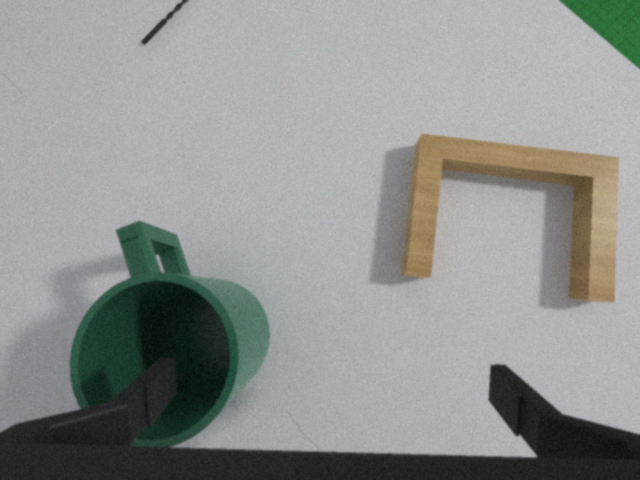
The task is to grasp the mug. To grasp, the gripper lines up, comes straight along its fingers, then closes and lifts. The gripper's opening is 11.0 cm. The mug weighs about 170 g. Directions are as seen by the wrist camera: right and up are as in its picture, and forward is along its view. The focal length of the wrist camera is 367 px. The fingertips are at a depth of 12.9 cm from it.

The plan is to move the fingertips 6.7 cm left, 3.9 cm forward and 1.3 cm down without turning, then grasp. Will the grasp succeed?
Yes

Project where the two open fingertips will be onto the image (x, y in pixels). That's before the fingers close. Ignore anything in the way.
(63, 373) and (300, 378)

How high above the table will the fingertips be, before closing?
5.7 cm
